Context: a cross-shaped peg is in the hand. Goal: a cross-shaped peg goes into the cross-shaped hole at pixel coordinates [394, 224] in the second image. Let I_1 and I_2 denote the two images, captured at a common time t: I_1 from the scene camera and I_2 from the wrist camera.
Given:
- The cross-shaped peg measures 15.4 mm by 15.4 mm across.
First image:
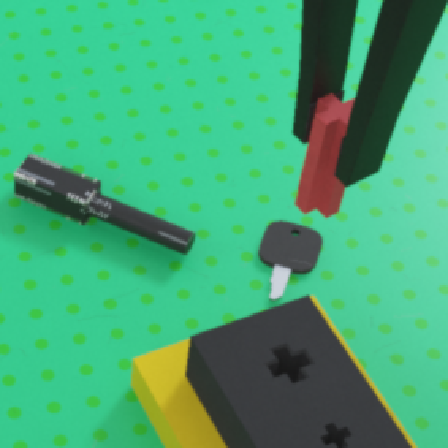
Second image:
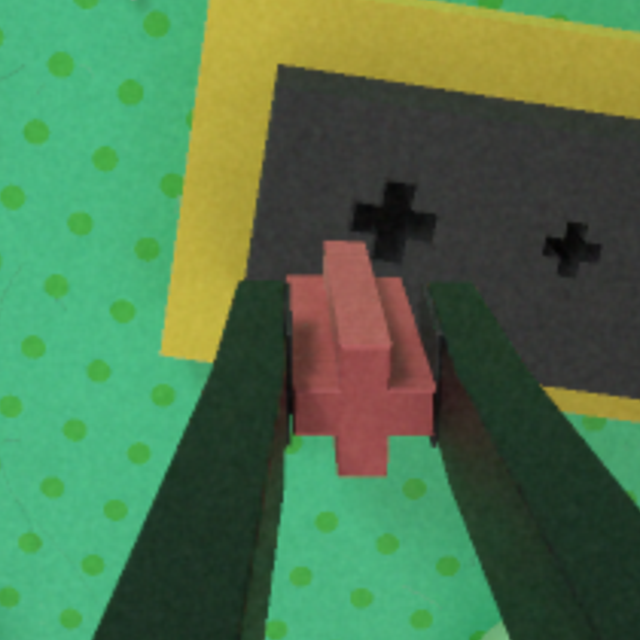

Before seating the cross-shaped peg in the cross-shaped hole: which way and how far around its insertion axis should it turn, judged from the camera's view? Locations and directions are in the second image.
clockwise 8°

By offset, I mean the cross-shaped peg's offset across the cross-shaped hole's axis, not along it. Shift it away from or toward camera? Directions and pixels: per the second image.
Away

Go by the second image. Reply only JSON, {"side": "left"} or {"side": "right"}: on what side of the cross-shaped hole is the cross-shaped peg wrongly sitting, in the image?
{"side": "left"}
